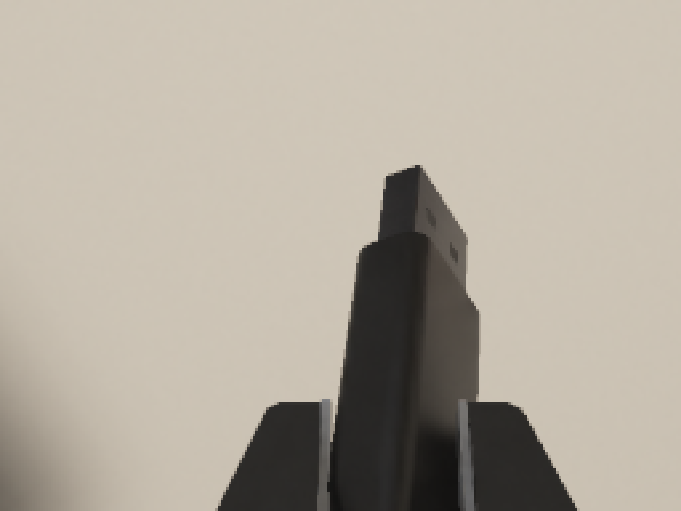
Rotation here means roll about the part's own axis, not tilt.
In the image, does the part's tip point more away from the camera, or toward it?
away
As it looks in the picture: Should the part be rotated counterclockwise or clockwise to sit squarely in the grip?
clockwise
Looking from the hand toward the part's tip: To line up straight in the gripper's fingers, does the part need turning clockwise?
yes
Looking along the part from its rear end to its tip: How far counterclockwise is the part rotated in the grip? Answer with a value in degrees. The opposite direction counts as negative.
29
